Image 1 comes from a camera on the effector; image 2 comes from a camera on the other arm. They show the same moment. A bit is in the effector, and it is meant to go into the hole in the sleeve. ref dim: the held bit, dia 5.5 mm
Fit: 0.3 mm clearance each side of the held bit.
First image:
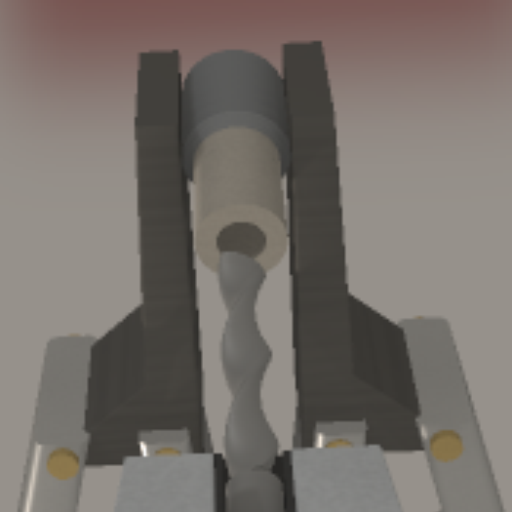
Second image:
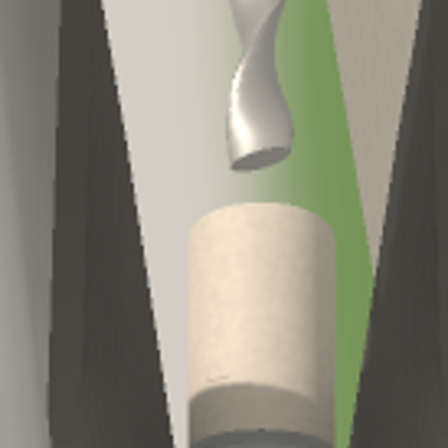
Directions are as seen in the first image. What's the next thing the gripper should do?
Shift the bit 3 mm to the far side. Then guide it straight in.

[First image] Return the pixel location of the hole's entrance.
(241, 242)

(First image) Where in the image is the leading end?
(241, 263)

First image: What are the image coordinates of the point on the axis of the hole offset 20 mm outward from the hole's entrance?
(247, 349)

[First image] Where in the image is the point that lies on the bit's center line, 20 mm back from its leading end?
(247, 378)

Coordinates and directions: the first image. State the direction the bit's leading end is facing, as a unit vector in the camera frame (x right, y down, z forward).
[0.02, -0.58, 0.81]

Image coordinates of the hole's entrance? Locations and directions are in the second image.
(261, 240)

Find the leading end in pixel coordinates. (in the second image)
(259, 159)

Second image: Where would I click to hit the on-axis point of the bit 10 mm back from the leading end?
(259, 43)

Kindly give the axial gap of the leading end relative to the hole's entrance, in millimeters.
9

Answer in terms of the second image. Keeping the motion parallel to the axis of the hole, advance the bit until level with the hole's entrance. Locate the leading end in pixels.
(259, 260)

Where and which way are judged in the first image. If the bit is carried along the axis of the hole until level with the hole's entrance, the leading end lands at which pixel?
(238, 220)

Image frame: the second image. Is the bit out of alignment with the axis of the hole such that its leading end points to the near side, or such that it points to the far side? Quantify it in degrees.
0°

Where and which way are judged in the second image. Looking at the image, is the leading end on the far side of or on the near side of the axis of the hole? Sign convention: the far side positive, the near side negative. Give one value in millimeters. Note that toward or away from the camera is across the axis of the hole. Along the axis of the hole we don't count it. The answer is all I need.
+3

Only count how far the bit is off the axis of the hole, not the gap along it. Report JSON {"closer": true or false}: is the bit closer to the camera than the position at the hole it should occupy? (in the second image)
{"closer": false}
